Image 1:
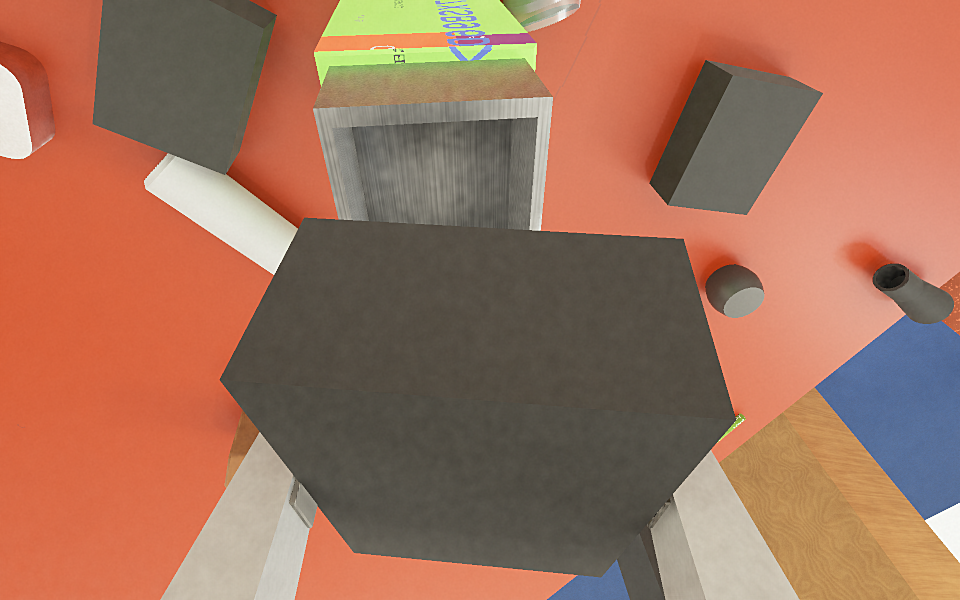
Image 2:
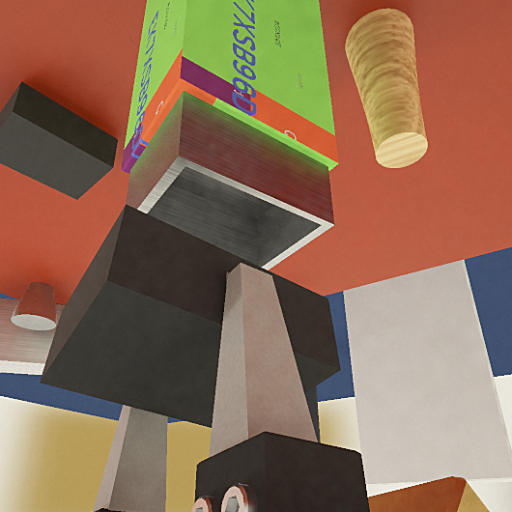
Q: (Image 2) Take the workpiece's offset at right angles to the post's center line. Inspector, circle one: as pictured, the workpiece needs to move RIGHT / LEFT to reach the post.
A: Right
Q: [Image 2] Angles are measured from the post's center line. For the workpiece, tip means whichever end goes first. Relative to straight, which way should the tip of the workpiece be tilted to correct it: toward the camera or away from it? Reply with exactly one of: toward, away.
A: toward
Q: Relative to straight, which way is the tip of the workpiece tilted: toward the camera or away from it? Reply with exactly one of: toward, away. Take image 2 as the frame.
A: away
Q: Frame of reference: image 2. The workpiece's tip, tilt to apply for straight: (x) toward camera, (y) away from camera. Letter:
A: x
